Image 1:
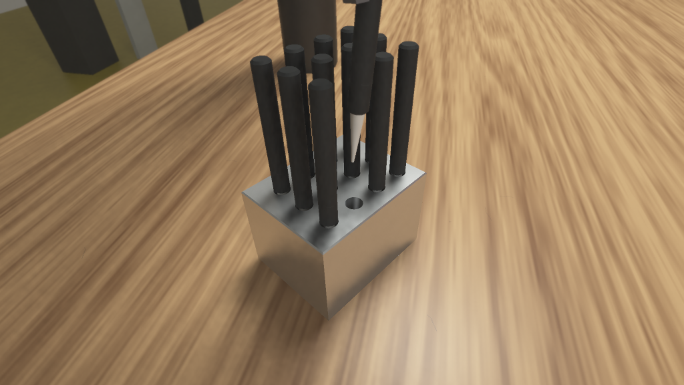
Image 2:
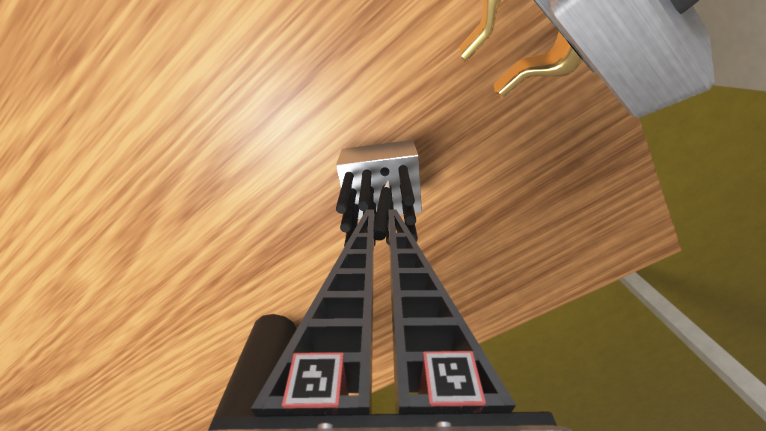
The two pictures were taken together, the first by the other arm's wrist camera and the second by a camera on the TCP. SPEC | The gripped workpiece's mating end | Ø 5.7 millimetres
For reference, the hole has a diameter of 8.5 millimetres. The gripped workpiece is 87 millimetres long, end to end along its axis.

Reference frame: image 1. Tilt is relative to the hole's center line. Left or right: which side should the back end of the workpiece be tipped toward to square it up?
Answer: Left
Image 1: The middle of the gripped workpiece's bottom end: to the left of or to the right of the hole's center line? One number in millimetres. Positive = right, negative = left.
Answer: -0.6
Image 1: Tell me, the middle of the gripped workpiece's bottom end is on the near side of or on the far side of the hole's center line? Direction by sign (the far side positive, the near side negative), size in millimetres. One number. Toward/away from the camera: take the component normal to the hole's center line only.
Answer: -2.7
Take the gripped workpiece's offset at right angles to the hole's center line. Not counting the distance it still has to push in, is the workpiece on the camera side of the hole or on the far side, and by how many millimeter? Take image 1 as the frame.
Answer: On the camera side, 2.7 mm.
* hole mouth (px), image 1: (354, 203)
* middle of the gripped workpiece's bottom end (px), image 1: (352, 161)
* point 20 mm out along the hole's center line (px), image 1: (353, 168)
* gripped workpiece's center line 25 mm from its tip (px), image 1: (358, 105)
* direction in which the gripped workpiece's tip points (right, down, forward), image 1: [-0.07, 0.78, 0.62]
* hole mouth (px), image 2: (384, 171)
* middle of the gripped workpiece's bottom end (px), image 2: (388, 181)
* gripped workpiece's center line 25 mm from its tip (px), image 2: (386, 192)
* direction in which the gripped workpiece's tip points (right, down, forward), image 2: [0.07, -0.46, 0.89]
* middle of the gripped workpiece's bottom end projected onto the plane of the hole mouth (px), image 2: (387, 169)
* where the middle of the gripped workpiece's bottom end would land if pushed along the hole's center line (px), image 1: (352, 207)
